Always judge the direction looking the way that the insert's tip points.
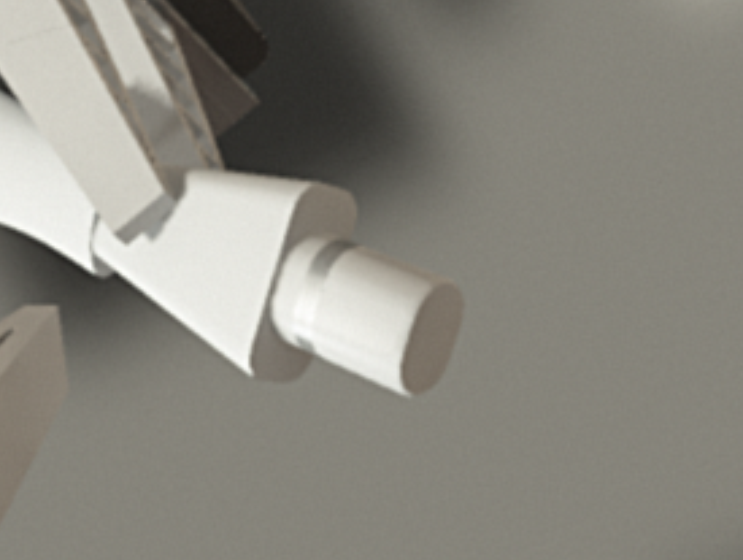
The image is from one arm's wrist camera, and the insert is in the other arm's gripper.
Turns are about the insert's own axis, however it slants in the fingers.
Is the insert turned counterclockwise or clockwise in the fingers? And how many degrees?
21° clockwise
